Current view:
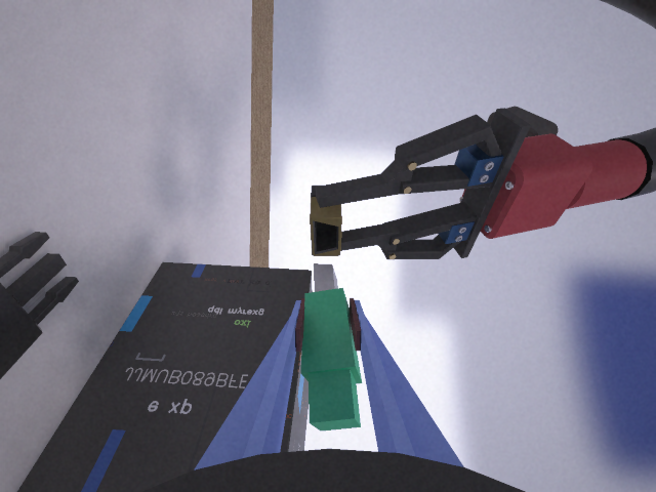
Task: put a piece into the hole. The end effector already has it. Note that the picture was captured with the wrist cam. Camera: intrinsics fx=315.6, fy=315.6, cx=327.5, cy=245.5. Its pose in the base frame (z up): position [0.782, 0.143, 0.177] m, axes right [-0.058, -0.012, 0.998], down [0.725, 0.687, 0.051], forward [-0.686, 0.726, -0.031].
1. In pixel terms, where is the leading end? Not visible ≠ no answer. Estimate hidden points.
(326, 272)
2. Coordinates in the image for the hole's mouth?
(326, 238)
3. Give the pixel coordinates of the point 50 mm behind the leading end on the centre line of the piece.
(332, 368)
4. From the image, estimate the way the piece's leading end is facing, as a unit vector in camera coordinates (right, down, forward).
[-0.06, -0.78, 0.62]
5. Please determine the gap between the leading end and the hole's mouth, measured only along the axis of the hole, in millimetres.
17.8 mm
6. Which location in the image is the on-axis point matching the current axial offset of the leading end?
(326, 263)
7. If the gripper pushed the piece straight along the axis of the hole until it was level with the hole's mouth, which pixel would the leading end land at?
(326, 248)
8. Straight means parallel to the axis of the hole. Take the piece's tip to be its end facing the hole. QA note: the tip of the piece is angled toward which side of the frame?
Left
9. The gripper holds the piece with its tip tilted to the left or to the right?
The tip is tilted to the left.
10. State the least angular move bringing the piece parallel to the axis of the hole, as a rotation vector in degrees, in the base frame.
[0, 3, -5]
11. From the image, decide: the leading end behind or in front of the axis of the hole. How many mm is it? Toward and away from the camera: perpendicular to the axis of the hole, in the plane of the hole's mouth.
behind, 7.9 mm
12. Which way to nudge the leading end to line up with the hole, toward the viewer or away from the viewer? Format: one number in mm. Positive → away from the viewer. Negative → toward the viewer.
-7.9
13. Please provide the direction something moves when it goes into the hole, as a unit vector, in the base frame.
[-1.00, 0.00, -0.07]
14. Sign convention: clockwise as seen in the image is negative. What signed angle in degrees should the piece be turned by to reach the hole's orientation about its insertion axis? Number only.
-11
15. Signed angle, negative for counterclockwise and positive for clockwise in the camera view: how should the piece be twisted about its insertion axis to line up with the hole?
11°
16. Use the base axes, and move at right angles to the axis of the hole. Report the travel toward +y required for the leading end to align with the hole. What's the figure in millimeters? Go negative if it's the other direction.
-7.9
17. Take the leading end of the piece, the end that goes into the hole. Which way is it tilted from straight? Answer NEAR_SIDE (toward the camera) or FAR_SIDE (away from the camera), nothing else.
NEAR_SIDE
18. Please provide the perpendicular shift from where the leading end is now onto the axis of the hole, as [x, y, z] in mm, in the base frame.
[0.0, -7.9, -0.1]
